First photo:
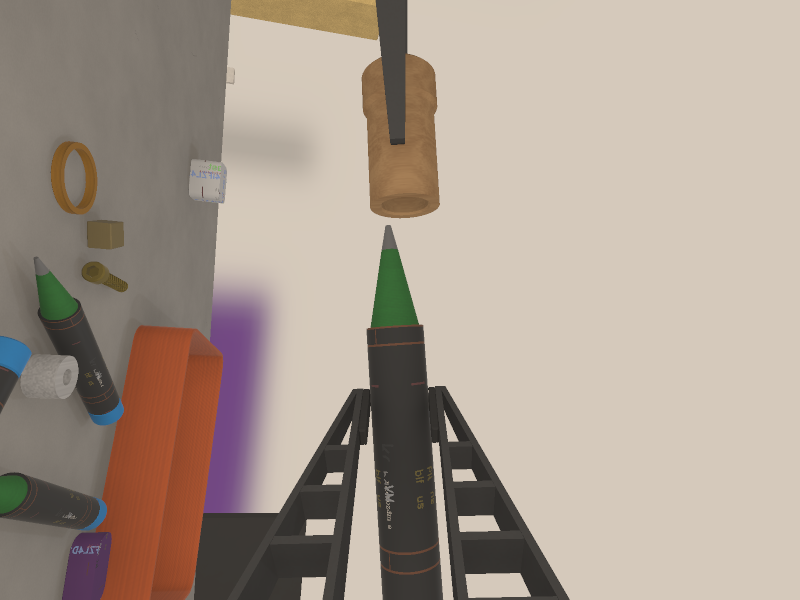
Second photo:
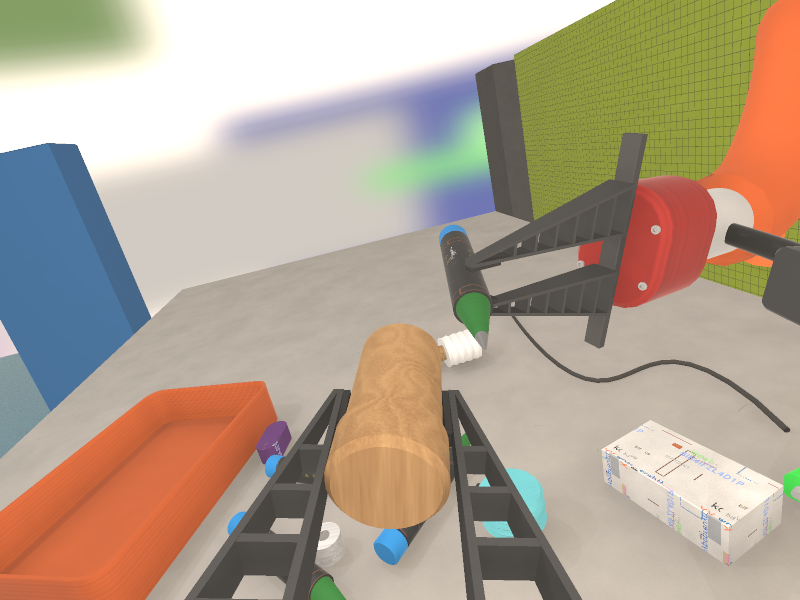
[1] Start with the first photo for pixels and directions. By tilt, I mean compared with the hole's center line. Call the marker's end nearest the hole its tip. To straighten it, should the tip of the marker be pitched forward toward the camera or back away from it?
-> The tip should be pitched back away from the camera.

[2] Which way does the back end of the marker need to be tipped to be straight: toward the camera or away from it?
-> The back end needs to be tipped toward the camera.

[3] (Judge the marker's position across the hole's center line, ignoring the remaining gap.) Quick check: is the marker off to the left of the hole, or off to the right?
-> It's off to the left.

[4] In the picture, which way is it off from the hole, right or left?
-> left

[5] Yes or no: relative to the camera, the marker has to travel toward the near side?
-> No

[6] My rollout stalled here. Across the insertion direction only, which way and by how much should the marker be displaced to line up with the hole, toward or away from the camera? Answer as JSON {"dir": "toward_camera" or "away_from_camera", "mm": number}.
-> {"dir": "away_from_camera", "mm": 30.9}
